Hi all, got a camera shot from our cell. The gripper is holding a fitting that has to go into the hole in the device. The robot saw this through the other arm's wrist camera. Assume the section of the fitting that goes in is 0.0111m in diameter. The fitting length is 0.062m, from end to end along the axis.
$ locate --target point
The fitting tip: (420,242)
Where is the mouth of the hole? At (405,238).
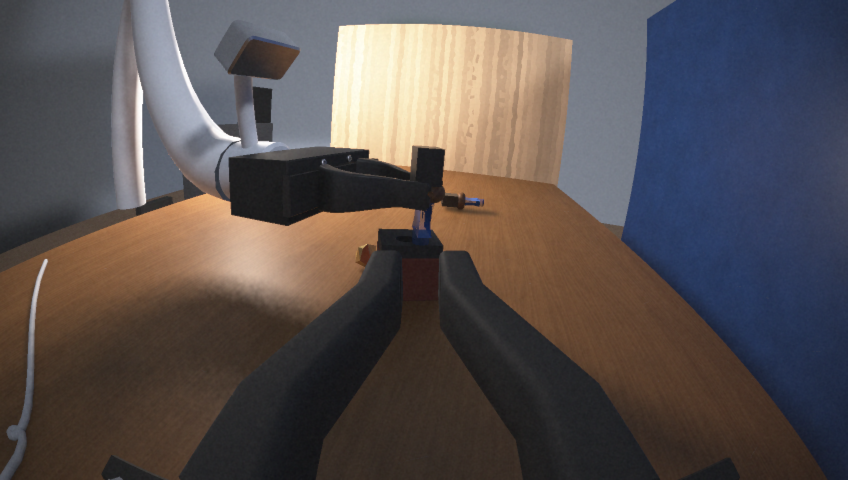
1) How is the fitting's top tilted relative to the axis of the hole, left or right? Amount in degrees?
0.0°

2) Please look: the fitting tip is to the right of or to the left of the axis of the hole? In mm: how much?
Right, 10.1 mm

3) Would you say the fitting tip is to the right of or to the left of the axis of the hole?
Right

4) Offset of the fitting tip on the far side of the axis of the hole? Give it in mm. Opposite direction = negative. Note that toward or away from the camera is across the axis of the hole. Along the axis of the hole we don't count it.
-7.1
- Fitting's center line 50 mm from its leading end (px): (426,166)
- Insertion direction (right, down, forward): [-0.08, 0.95, 0.31]
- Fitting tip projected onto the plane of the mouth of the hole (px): (420,243)
